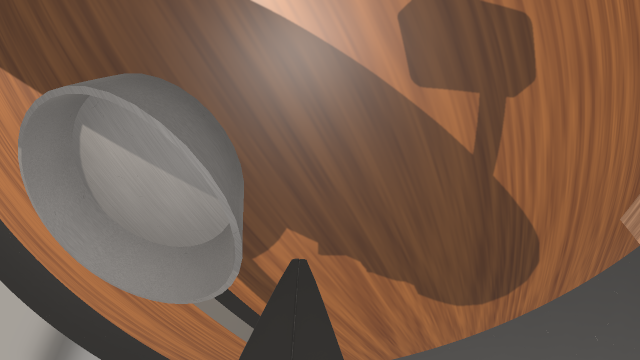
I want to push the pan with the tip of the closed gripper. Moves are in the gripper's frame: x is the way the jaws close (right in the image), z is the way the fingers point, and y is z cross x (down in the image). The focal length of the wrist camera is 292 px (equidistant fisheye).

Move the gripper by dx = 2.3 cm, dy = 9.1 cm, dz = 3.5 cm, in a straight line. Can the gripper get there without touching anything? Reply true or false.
true
